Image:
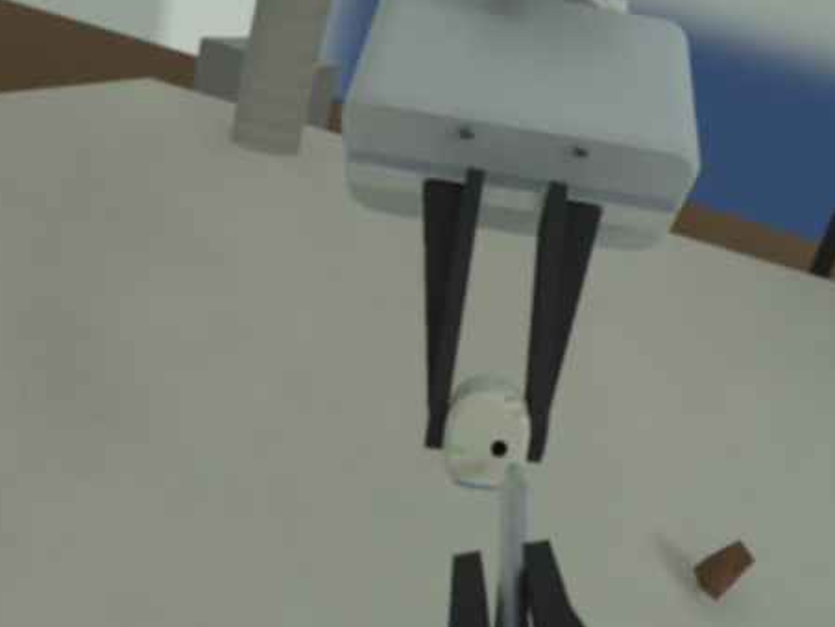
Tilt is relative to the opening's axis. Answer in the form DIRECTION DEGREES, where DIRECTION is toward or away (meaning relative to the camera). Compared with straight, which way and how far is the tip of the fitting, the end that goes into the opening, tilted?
toward 4.5

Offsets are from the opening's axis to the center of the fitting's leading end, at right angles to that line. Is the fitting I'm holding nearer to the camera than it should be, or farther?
It's farther than it should be.

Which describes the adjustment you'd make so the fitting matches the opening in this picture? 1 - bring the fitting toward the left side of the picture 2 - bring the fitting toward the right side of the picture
1

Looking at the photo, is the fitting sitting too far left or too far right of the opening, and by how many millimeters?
Too far right, 3.1 mm

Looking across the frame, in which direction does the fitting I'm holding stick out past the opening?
To the right.

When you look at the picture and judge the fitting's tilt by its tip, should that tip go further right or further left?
The tip should go further left.
